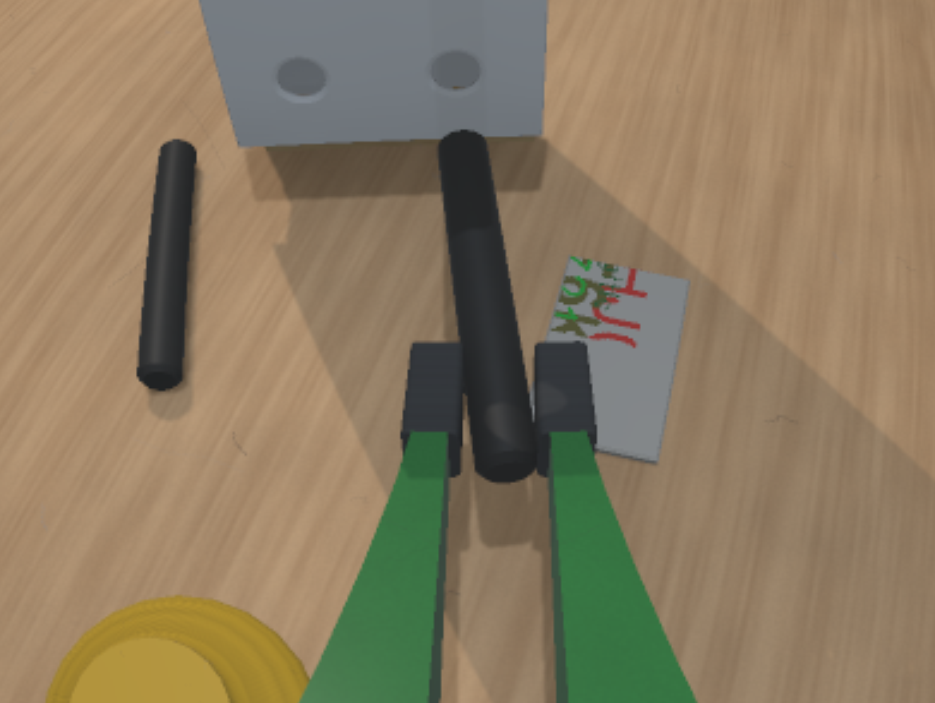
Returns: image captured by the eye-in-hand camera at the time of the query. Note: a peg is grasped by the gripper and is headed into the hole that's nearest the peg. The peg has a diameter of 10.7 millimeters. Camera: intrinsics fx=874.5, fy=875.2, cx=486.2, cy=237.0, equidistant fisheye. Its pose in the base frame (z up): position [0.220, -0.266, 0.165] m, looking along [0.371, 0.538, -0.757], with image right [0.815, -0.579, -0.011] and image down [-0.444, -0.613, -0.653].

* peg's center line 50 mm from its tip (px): [489, 340]

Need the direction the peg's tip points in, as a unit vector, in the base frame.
[0.48, 0.88, 0.01]

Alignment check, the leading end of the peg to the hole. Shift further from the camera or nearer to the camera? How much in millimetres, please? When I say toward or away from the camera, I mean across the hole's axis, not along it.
nearer, 4 mm

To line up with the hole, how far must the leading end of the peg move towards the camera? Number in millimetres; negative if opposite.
+4
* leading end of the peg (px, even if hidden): [461, 143]

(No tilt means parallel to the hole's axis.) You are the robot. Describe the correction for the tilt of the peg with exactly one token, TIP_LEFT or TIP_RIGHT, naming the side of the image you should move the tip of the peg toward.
TIP_RIGHT

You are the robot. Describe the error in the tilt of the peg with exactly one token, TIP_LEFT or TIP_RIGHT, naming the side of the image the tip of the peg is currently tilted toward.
TIP_LEFT
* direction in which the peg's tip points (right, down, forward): [-0.12, -0.76, 0.64]

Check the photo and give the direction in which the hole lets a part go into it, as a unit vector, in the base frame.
[0.55, 0.83, 0.00]
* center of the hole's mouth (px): [455, 73]
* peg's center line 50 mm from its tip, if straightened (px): [466, 340]
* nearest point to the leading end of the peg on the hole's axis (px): [456, 130]
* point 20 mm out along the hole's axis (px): [456, 133]
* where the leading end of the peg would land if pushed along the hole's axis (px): [460, 86]

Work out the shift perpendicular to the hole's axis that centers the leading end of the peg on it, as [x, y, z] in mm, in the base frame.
[-0.8, 0.5, 3.8]

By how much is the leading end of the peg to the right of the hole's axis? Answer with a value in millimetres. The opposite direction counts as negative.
+1
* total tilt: 5°
